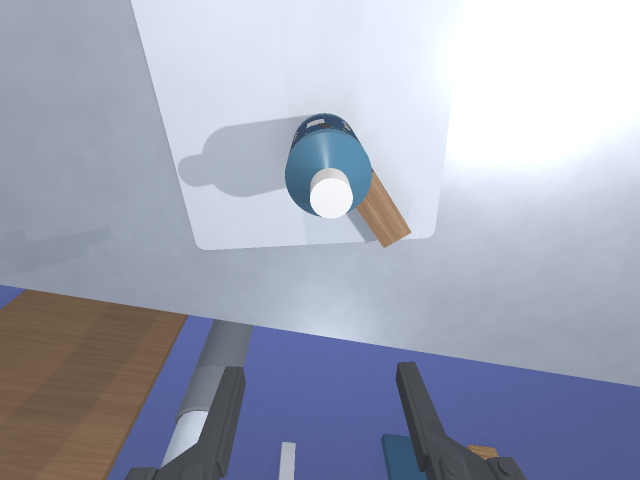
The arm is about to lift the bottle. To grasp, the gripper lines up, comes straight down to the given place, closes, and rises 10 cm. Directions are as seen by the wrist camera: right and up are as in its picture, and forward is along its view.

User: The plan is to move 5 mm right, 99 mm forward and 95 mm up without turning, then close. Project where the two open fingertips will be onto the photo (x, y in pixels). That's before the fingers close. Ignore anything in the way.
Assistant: (283, 181) and (369, 180)

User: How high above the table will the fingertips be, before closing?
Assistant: 131 mm

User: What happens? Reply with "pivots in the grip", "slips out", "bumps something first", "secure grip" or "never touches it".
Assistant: secure grip
